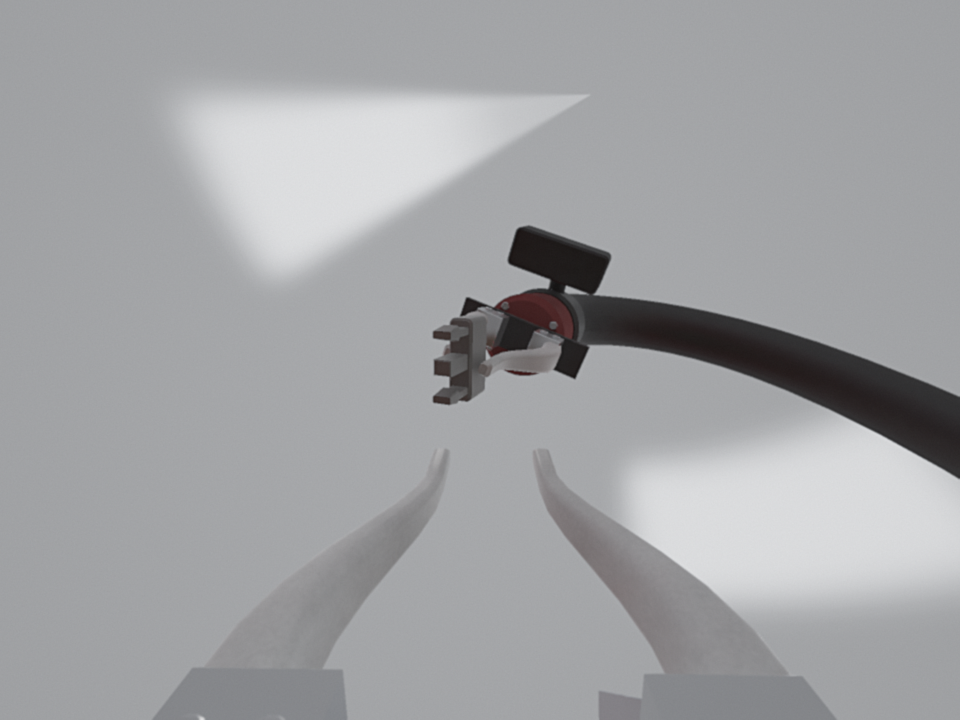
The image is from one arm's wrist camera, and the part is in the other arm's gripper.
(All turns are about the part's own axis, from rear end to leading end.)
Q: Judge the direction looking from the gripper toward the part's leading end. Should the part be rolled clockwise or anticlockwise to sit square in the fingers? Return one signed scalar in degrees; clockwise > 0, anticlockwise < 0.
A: -19
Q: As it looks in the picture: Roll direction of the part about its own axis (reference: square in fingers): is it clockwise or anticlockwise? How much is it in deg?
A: 19° anticlockwise
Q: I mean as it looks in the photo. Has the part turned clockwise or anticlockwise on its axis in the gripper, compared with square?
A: anticlockwise
